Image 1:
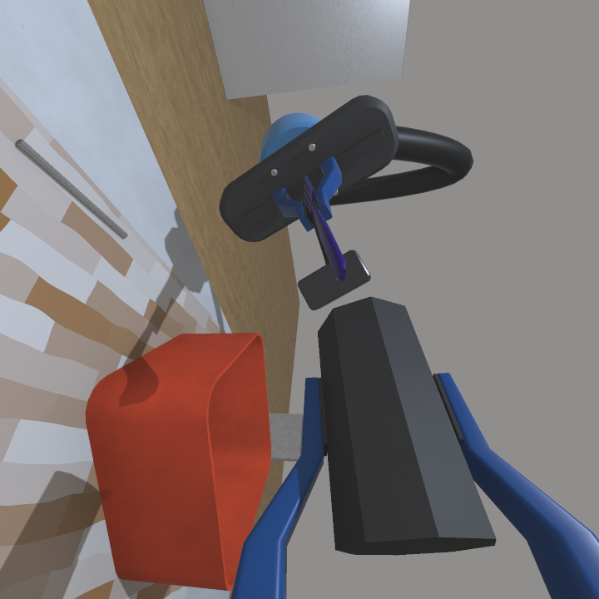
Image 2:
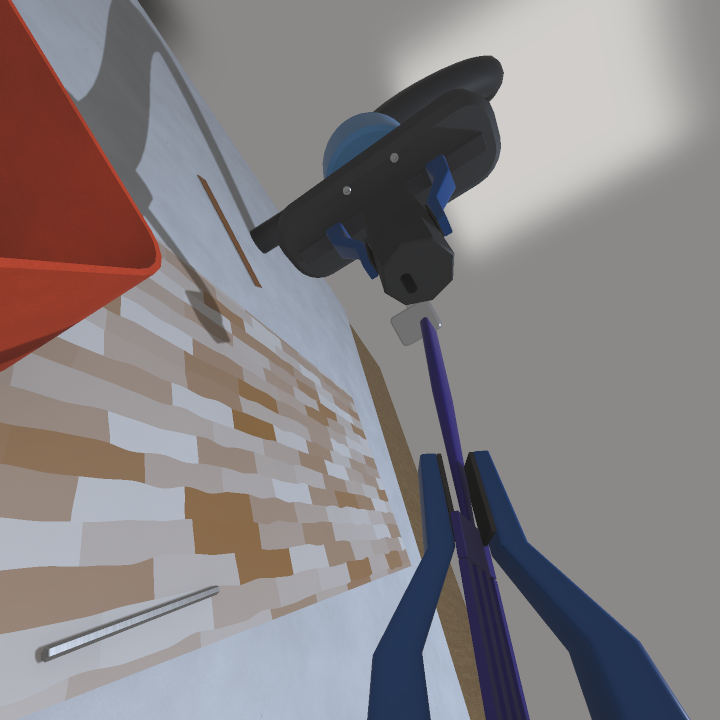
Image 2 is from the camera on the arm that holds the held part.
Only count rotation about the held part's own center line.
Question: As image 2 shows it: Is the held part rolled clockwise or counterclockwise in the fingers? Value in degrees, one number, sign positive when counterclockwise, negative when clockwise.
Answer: +32
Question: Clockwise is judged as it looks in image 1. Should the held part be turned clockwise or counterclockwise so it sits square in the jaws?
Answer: counterclockwise
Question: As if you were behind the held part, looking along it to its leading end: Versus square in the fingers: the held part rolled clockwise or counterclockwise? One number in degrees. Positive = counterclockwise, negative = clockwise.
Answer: +32
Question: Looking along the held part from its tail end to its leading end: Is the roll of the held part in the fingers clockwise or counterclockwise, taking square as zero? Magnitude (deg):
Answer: 32° counterclockwise
